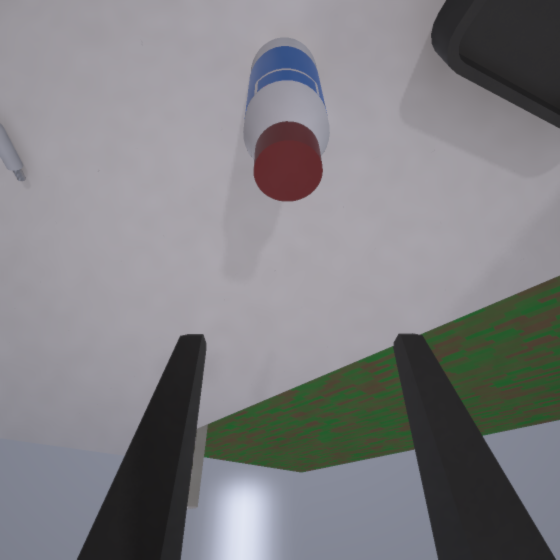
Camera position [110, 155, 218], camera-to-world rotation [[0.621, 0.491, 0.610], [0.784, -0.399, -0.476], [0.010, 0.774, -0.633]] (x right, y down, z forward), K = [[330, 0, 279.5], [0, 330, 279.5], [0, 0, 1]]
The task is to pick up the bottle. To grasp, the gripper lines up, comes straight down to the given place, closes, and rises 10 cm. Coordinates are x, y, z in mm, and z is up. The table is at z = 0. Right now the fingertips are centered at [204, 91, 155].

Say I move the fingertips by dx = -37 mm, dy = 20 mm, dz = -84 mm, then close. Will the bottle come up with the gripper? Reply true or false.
true

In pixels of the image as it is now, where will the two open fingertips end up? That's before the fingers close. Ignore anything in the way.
[196, 127] and [361, 128]

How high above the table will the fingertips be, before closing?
72 mm
